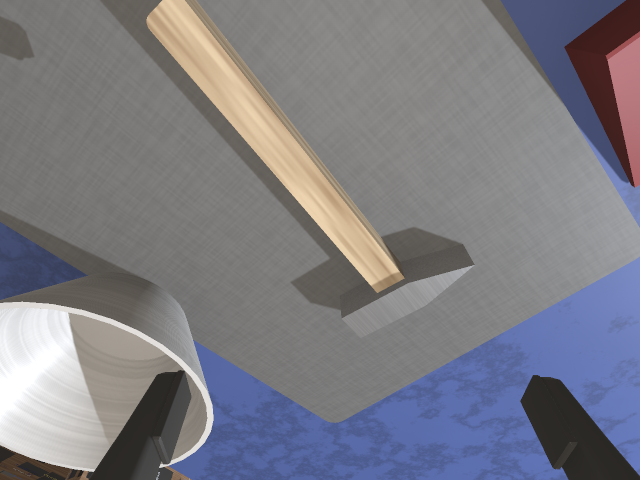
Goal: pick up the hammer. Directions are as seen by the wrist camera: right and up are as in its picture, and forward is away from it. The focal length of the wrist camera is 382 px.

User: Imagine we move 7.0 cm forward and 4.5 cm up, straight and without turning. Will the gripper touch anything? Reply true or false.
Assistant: false

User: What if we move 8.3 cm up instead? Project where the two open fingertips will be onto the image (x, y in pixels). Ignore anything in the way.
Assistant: (188, 101) and (525, 107)

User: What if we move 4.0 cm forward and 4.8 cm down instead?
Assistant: (223, 466) and (471, 469)

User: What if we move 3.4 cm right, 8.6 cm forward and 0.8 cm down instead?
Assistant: (311, 336) and (502, 339)

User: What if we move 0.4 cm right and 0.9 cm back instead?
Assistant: (190, 396) and (557, 400)
